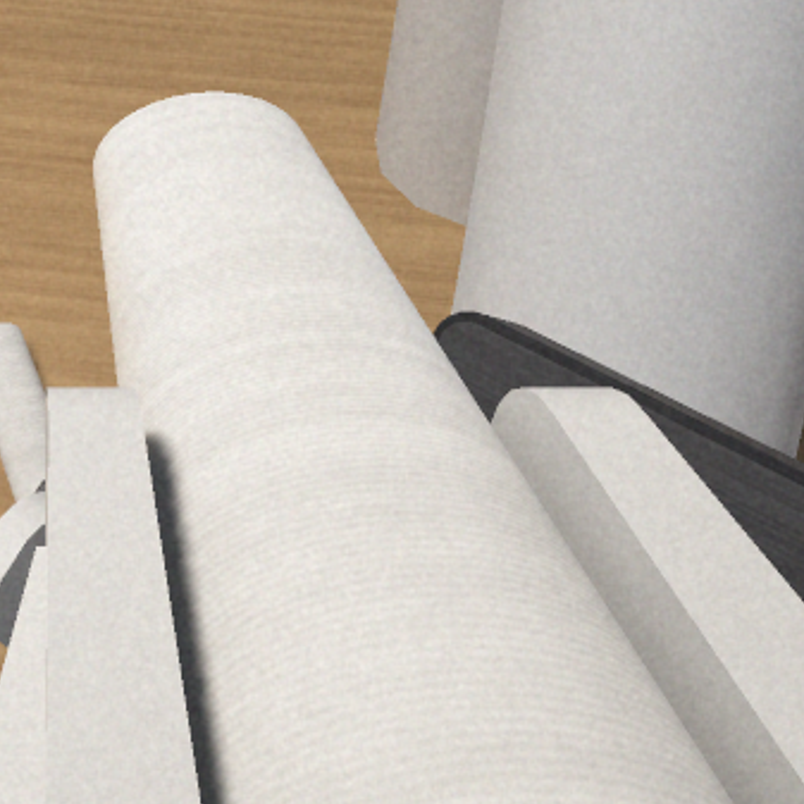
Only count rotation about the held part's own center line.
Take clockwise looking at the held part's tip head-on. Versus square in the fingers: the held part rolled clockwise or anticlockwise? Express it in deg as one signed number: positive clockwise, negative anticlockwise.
8
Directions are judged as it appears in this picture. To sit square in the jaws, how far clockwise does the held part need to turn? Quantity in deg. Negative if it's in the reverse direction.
8
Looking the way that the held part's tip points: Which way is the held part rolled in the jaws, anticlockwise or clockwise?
Anticlockwise
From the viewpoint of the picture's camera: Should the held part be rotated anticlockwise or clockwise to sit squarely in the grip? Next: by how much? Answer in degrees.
8 deg clockwise
